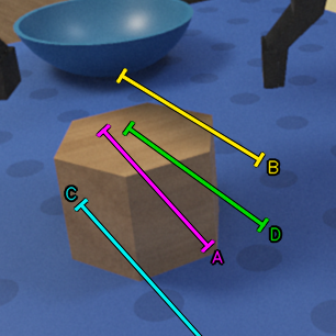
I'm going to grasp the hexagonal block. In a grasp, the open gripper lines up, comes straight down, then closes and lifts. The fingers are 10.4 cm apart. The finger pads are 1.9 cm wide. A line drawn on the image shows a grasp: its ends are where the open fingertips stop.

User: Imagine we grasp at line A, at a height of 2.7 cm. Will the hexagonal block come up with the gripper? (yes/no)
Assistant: yes
